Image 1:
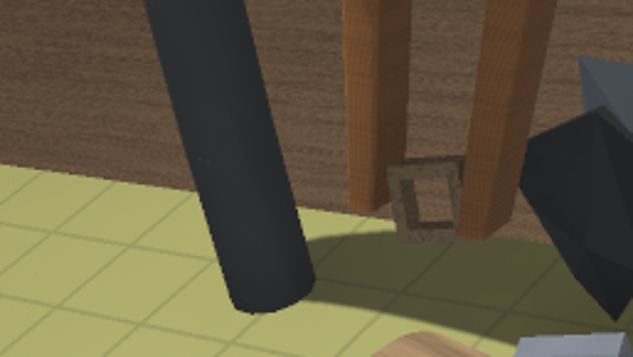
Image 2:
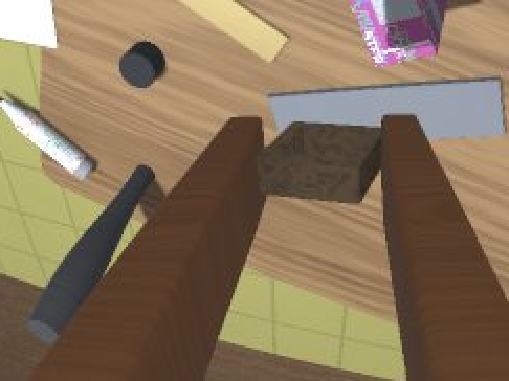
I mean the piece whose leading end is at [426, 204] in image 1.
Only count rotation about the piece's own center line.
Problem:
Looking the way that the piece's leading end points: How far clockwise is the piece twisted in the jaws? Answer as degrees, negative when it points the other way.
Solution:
16
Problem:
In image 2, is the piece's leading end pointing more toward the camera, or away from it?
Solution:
away
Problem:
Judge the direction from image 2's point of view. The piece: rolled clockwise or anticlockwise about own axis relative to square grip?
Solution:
clockwise
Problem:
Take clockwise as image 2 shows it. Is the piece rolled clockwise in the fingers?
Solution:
yes
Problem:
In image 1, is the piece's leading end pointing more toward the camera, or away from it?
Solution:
toward
